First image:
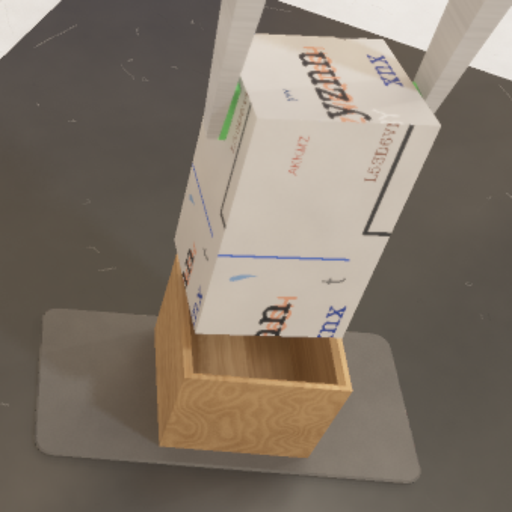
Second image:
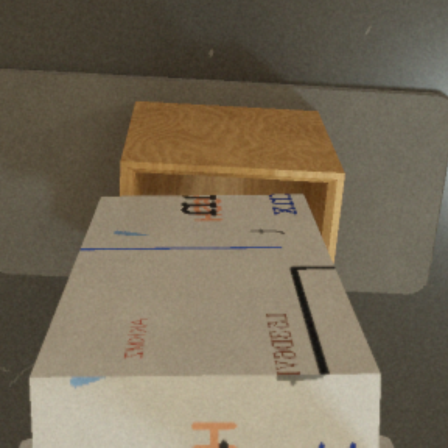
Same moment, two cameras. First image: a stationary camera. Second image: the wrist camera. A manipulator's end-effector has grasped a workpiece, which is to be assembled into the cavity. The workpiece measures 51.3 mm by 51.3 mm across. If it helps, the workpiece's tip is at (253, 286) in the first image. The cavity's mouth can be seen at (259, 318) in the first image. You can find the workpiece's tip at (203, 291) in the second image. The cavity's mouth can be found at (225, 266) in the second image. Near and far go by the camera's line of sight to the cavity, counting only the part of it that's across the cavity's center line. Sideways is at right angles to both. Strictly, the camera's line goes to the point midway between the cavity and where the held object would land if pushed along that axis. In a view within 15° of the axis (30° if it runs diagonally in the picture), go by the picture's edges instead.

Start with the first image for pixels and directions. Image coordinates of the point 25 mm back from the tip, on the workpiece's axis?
(272, 231)
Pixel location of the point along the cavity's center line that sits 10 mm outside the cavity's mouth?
(267, 302)
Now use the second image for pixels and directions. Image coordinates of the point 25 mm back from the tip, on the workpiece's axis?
(204, 339)
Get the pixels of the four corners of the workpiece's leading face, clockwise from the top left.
(101, 196), (303, 194), (301, 381), (107, 383)
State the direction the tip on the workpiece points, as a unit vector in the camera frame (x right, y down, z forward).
[0.00, -0.16, 0.99]
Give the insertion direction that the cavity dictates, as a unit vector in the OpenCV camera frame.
[0.00, -0.29, 0.96]
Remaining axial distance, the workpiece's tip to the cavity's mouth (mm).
15.8 mm
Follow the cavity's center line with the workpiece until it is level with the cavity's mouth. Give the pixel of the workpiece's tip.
(203, 258)
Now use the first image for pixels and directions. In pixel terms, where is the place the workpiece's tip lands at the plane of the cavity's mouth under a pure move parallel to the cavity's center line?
(242, 313)
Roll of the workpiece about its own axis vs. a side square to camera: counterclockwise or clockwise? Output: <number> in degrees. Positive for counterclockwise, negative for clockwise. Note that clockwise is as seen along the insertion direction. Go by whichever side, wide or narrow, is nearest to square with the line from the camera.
23.3
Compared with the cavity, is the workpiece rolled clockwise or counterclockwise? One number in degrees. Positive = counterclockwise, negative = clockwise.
3.9
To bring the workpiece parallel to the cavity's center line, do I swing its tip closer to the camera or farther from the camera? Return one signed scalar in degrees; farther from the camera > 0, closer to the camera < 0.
7.0
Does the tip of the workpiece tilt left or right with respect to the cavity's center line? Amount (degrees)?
3.4° right
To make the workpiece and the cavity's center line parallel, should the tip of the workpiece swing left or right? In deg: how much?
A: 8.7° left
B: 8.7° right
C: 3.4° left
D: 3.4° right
C
